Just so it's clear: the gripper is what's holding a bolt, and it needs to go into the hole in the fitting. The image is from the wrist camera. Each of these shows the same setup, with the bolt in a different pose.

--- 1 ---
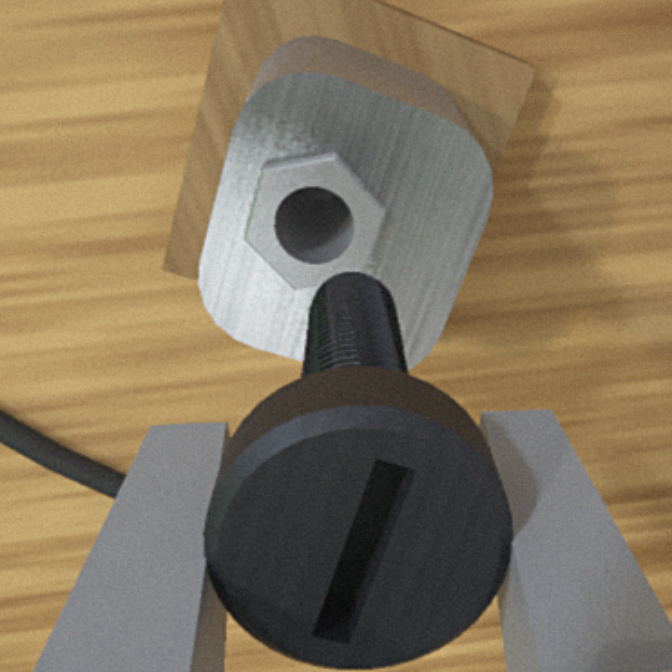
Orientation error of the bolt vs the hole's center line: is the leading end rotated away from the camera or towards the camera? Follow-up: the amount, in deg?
Away, 7°
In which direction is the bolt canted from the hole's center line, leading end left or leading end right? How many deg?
Right, 1°

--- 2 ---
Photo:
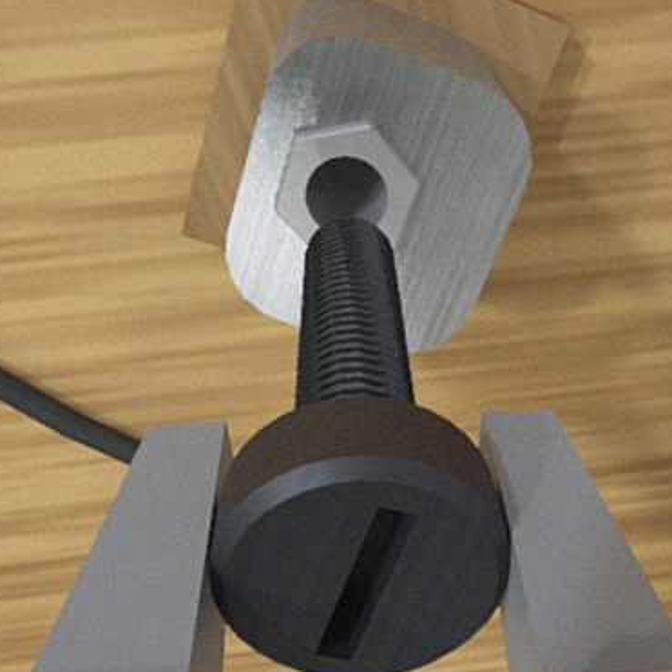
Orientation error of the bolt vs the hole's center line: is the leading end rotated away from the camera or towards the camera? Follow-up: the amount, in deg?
0°
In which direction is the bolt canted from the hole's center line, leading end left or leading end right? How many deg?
0°

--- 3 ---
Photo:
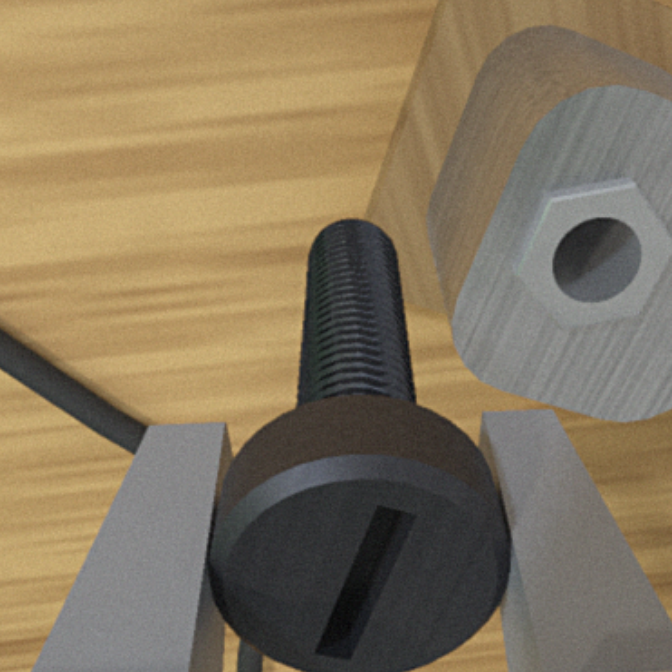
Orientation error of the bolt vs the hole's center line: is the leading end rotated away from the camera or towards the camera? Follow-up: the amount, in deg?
0°
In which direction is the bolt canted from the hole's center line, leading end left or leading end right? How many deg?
0°

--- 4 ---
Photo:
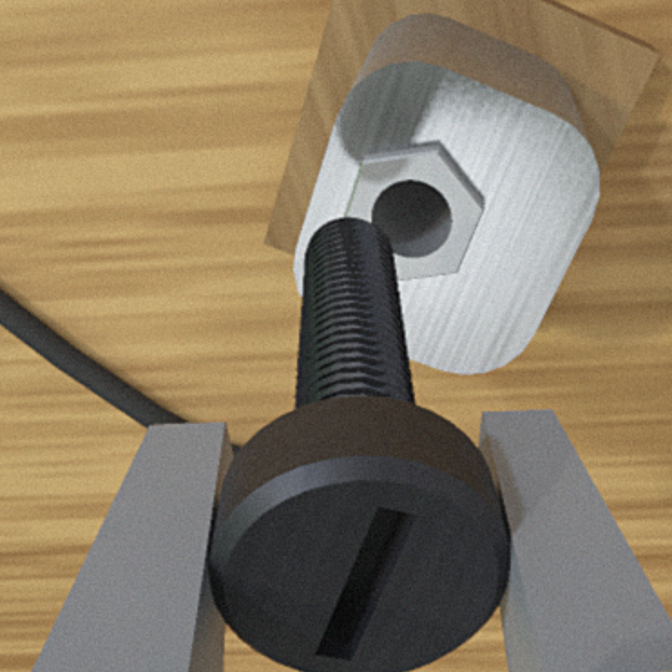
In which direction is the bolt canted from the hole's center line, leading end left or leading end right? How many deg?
Left, 8°

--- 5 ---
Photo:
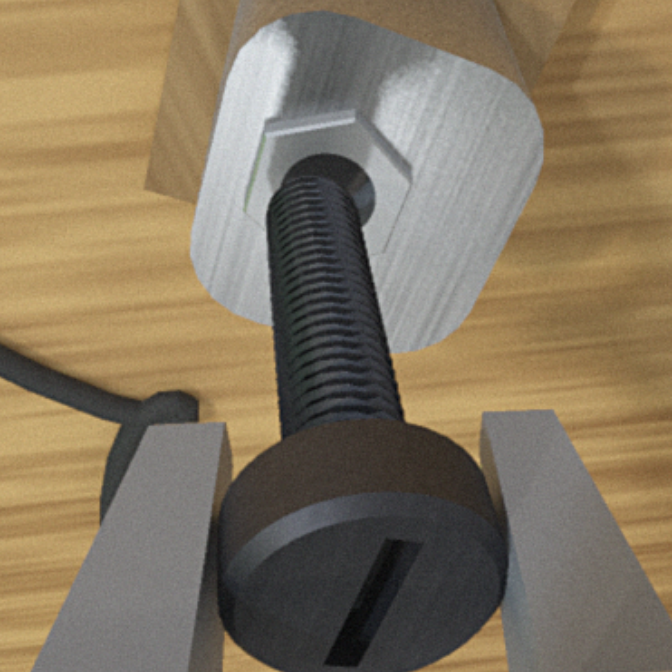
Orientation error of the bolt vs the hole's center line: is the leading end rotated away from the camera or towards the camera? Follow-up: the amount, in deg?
Away, 3°
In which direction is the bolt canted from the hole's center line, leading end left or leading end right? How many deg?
Left, 4°

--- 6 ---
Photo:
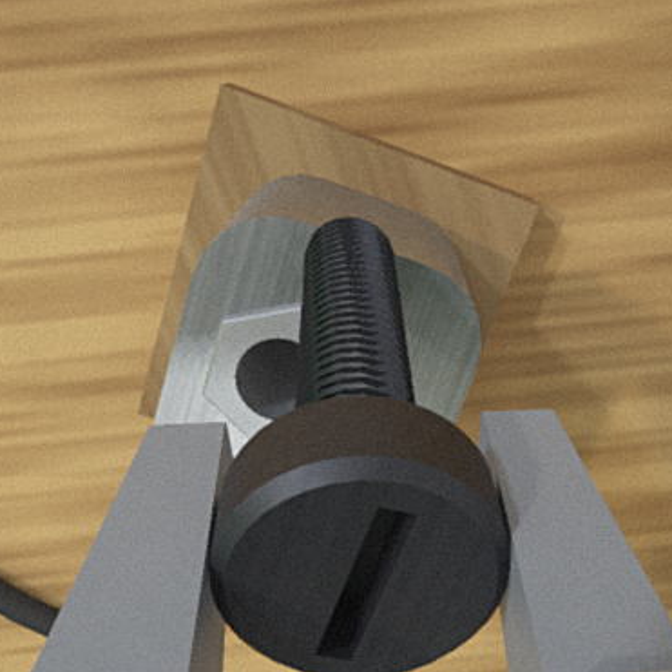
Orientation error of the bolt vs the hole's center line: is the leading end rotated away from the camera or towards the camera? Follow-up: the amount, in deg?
Towards, 9°
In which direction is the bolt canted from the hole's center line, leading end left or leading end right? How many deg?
Left, 5°

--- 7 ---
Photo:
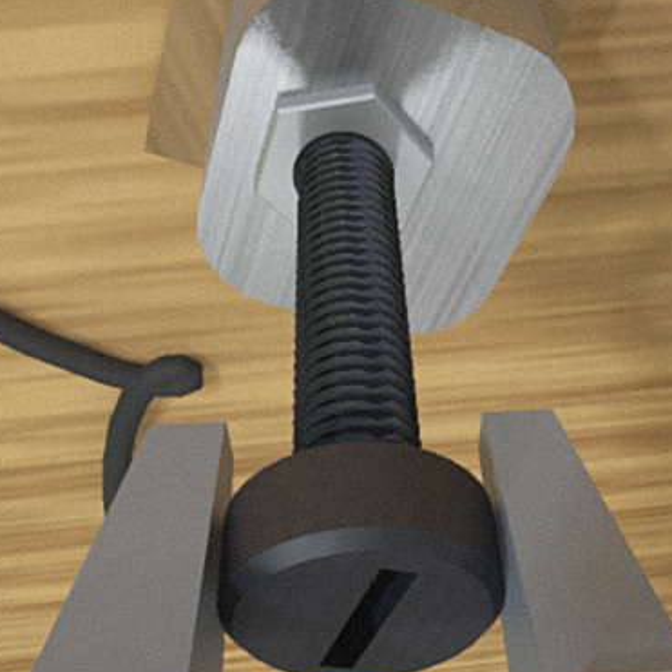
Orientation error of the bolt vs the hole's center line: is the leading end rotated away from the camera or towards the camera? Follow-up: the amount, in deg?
0°
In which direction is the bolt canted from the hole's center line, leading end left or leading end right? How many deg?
0°

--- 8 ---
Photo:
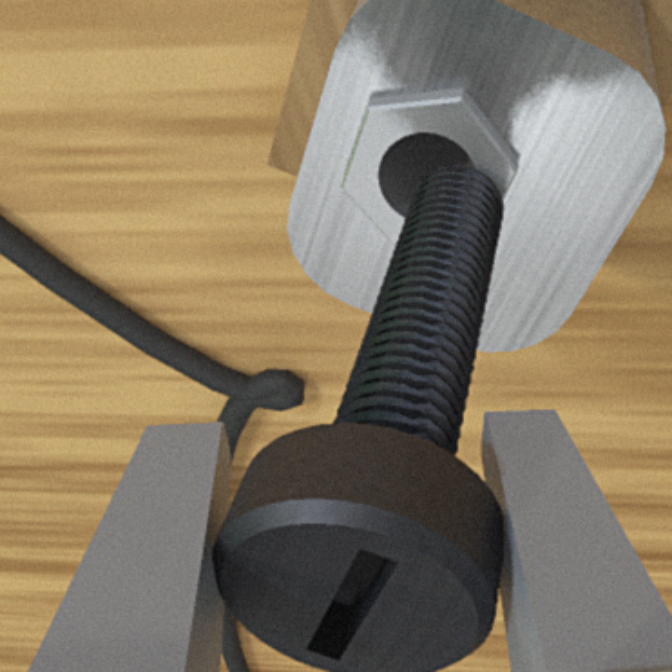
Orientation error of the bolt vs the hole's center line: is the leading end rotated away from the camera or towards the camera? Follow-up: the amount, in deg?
Towards, 1°
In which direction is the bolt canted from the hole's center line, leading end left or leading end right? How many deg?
Right, 3°
